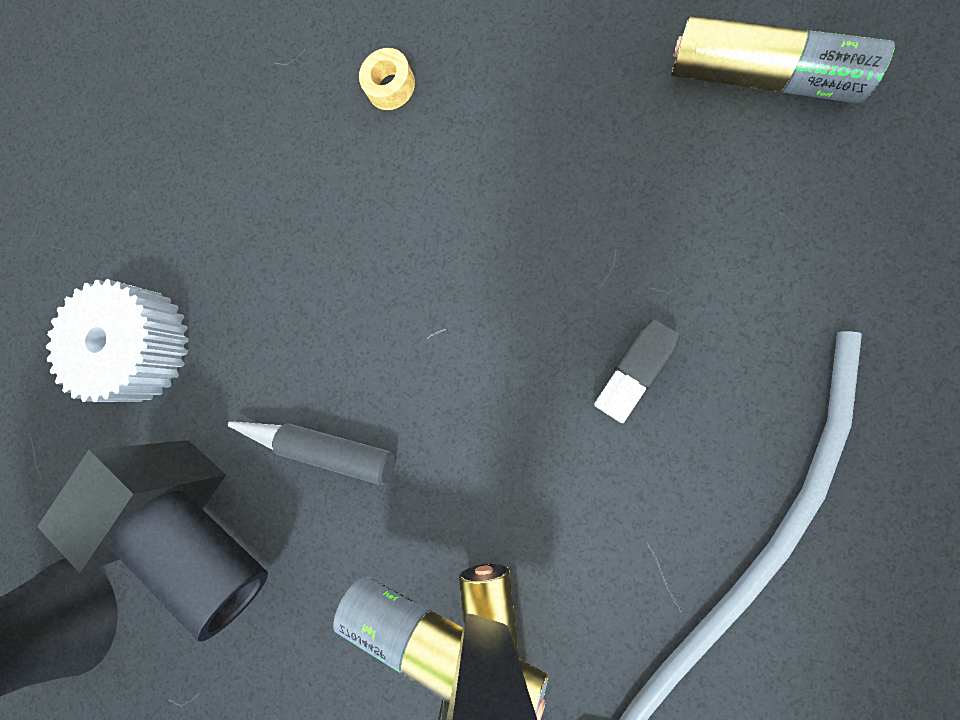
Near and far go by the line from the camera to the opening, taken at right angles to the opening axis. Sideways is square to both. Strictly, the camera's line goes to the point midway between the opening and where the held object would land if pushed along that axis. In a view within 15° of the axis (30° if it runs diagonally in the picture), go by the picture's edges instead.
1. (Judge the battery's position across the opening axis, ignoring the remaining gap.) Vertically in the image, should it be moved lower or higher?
Lower
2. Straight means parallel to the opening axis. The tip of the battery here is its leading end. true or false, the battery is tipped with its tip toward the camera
false
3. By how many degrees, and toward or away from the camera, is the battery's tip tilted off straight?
20 degrees, away from the camera.
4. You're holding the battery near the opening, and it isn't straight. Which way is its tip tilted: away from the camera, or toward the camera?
away
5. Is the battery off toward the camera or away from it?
toward
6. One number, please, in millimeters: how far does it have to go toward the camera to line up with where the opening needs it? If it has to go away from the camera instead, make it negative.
-24 mm
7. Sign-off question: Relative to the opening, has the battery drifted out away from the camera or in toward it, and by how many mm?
In toward the camera, 24 mm
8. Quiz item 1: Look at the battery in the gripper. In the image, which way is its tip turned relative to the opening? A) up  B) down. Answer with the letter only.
B
